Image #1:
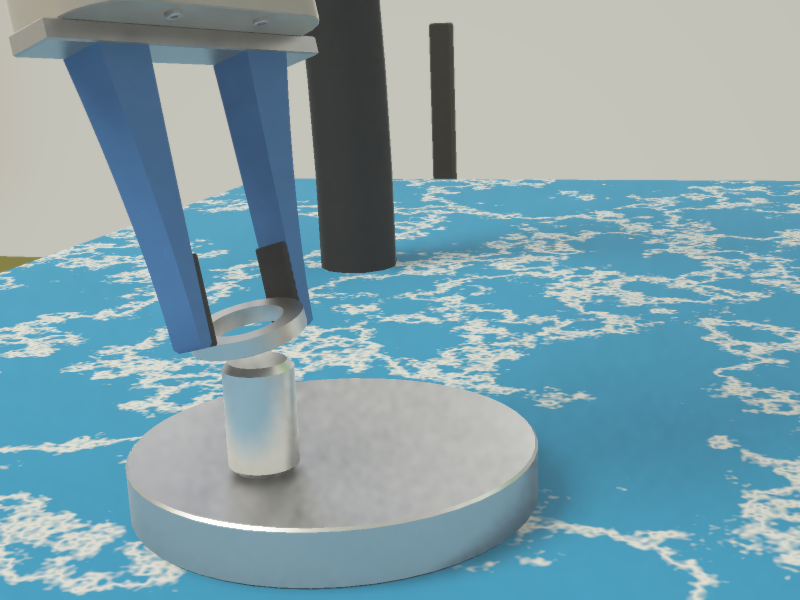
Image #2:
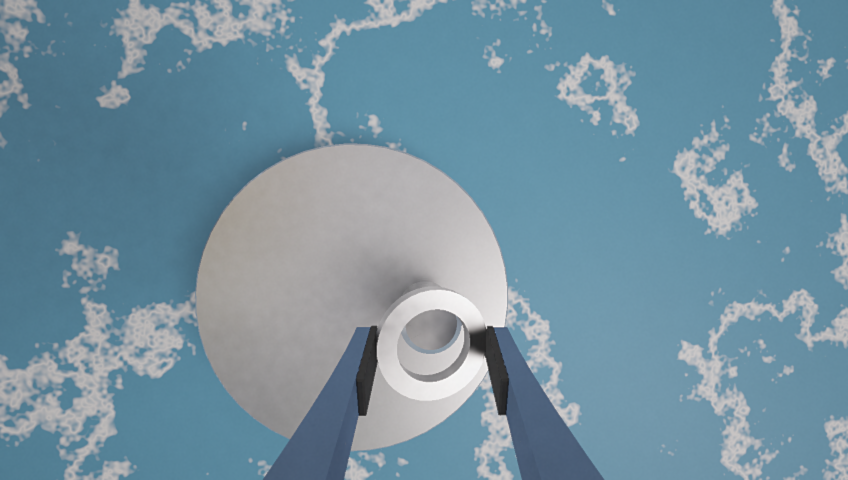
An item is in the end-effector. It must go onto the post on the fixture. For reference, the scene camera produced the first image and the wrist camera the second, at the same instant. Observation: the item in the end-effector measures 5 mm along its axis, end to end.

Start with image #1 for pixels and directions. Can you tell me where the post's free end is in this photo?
(257, 360)
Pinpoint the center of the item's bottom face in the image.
(249, 336)
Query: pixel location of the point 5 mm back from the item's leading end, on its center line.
(245, 321)
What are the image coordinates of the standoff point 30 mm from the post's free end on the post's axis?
(250, 259)
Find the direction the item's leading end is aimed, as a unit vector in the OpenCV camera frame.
[0.22, 0.92, 0.32]
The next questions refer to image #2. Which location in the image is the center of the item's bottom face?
(429, 340)
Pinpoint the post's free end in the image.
(431, 324)
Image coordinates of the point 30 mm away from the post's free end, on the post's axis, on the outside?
(441, 351)
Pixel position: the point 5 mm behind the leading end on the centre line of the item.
(434, 345)
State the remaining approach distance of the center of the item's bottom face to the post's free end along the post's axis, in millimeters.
6.3 mm
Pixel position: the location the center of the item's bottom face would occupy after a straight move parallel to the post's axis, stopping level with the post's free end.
(428, 334)
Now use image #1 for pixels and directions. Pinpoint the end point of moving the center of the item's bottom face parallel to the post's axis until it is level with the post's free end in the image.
(251, 357)
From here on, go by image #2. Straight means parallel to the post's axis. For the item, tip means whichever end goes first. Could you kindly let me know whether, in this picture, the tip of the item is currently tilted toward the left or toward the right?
The tip is tilted toward the left.
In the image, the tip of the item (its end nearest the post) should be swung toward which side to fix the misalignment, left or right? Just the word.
right
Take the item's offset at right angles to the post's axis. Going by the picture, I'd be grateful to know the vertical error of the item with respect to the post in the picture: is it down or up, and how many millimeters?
Down, 3.5 mm
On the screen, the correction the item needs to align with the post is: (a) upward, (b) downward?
(a) upward
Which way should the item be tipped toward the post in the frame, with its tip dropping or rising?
dropping
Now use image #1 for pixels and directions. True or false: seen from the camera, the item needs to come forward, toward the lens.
True
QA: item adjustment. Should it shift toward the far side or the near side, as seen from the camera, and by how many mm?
Near side, 3.2 mm
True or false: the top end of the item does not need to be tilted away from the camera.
False
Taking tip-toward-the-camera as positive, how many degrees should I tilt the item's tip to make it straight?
4 degrees
